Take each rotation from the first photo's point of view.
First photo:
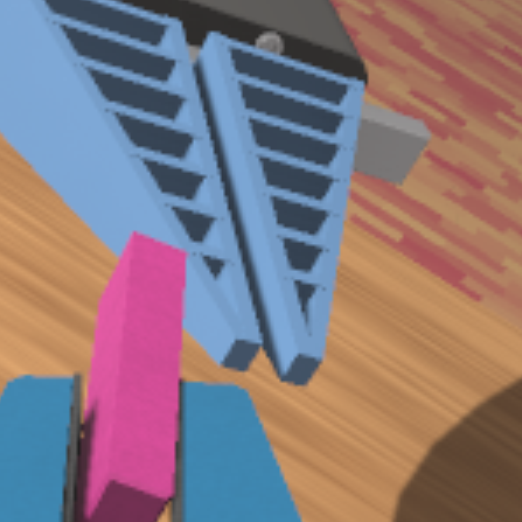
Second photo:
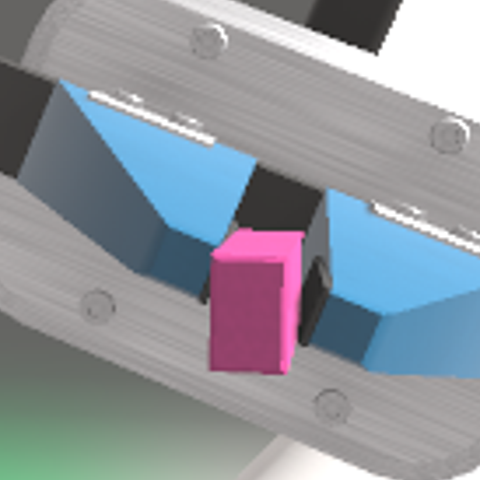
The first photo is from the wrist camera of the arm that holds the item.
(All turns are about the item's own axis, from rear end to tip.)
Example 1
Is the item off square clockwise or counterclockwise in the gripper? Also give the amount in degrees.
21° clockwise
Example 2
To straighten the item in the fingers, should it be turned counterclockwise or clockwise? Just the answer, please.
counterclockwise
